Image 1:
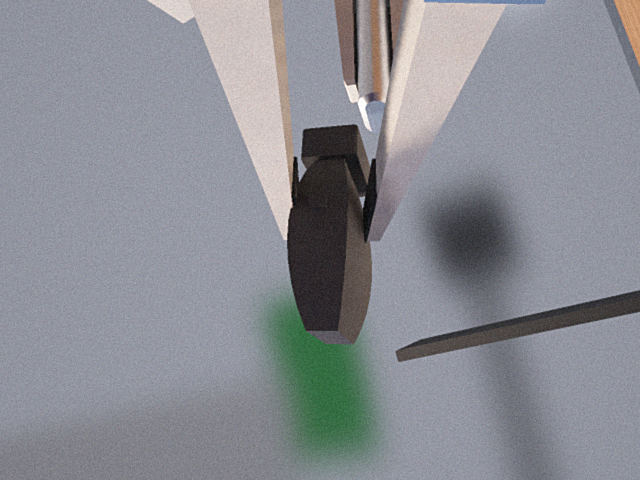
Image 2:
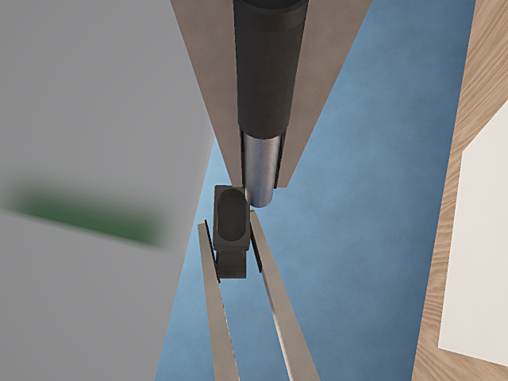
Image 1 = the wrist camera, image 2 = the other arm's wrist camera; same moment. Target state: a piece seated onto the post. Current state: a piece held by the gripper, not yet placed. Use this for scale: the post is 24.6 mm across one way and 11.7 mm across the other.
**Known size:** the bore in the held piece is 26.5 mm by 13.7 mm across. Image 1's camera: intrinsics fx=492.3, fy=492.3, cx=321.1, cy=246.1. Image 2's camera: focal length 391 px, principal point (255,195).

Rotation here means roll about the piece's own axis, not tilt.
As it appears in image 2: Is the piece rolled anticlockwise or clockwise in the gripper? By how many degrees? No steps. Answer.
13.9° clockwise
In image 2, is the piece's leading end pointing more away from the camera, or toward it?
toward
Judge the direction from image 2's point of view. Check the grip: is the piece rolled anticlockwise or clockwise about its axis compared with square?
clockwise
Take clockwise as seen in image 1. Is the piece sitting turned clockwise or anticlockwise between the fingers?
anticlockwise
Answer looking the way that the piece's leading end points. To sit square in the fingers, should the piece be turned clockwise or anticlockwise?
clockwise
